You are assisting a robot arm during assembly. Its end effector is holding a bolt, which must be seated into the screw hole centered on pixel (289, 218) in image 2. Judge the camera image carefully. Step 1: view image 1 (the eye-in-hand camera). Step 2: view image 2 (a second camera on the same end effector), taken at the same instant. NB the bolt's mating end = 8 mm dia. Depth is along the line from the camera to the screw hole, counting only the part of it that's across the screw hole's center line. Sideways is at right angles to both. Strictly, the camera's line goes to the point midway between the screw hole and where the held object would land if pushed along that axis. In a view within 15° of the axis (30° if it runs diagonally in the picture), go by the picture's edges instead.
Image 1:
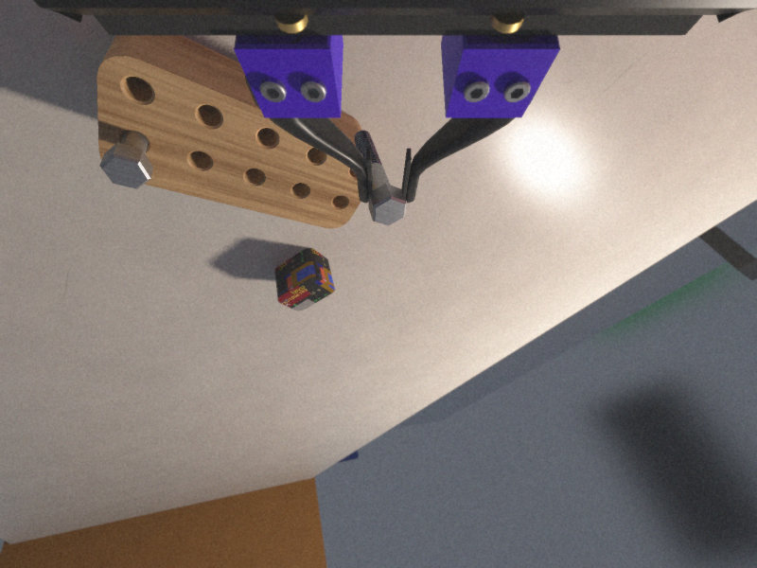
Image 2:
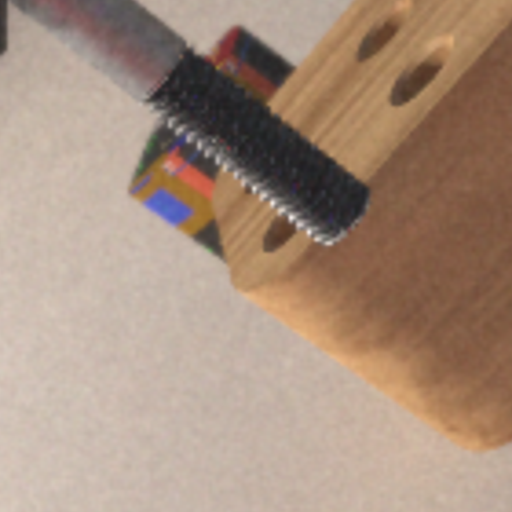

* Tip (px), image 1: (362, 137)
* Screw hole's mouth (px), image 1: (357, 171)
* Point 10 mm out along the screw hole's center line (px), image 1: (362, 183)
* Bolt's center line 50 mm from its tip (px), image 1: (389, 211)
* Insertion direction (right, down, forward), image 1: [-0.26, -0.79, 0.56]
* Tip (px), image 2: (346, 217)
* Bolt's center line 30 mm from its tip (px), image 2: (126, 43)
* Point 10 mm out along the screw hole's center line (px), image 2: (224, 171)
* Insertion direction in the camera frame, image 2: [0.82, 0.54, 0.21]
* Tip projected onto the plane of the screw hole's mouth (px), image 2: (357, 225)
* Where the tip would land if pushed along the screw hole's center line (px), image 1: (361, 136)

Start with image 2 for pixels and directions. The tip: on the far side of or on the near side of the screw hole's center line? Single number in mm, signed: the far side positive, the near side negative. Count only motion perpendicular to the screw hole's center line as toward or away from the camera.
-18.0

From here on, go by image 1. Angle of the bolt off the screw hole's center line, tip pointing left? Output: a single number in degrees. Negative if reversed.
-2

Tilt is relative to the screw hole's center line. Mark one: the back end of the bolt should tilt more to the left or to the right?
right

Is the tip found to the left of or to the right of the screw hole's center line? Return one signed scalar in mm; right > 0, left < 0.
8.0
